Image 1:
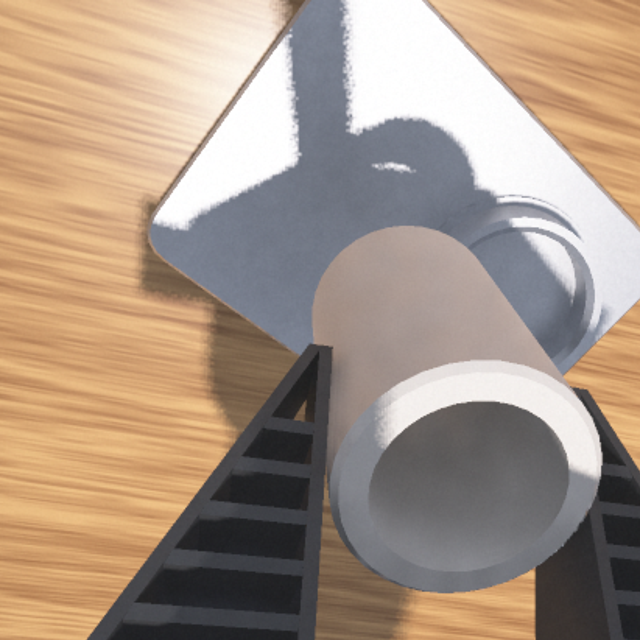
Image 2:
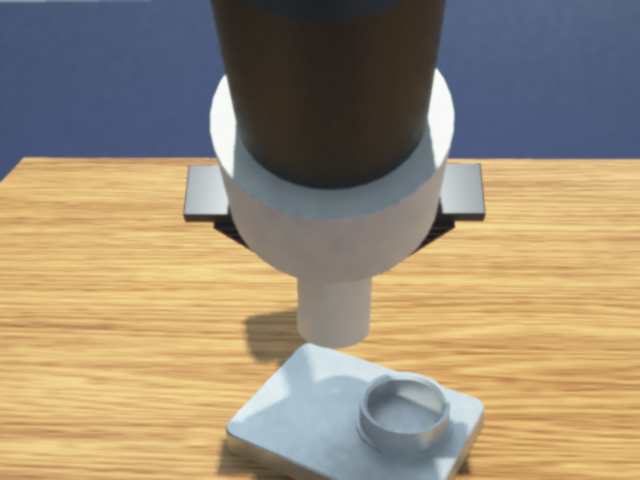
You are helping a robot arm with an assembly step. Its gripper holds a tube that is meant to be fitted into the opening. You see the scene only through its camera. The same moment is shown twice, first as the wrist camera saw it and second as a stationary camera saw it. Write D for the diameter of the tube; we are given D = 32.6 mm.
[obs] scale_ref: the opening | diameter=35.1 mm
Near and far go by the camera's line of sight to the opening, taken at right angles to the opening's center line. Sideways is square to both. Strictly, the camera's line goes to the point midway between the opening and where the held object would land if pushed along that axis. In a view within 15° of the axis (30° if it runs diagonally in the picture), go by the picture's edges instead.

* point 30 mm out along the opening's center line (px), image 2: (406, 349)
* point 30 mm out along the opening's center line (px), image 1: (550, 360)
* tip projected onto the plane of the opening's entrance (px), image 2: (334, 392)
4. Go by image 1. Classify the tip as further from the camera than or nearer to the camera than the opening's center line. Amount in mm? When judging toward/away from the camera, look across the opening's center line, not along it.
nearer, 26 mm
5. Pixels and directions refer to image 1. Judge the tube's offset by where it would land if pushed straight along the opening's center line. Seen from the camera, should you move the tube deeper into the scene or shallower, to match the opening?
Deeper
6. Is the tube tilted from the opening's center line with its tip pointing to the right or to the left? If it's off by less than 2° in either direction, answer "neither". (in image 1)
neither
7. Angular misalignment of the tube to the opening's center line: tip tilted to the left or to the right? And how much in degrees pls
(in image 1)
left, 1°
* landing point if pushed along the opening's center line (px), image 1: (386, 255)
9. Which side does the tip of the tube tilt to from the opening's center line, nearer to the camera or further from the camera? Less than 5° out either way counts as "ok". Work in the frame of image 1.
ok
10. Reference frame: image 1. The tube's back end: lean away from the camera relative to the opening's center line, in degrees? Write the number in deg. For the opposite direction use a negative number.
1
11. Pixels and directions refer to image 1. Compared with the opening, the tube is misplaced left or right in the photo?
Left
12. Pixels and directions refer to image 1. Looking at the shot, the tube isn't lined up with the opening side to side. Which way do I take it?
Right
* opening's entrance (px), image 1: (516, 308)
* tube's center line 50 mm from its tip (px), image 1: (462, 469)
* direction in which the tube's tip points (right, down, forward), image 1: [-0.18, -0.51, 0.84]
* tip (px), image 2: (333, 326)
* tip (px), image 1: (405, 318)
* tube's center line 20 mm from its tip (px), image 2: (334, 289)
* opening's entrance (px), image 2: (404, 401)
